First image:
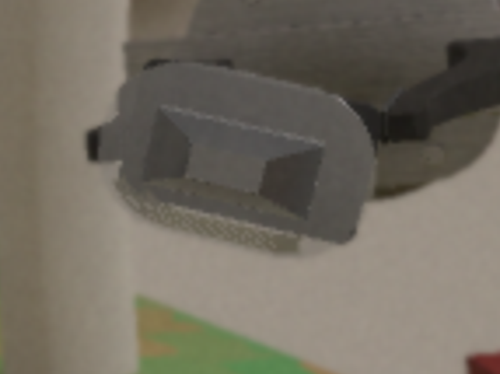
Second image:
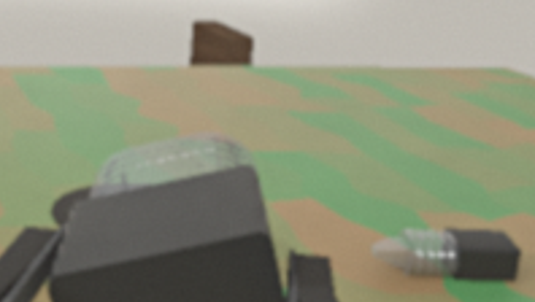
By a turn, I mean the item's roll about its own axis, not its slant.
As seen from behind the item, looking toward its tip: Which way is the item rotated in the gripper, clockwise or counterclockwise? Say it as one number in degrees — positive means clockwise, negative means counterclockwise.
-17

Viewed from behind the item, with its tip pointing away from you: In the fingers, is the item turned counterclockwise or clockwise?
counterclockwise
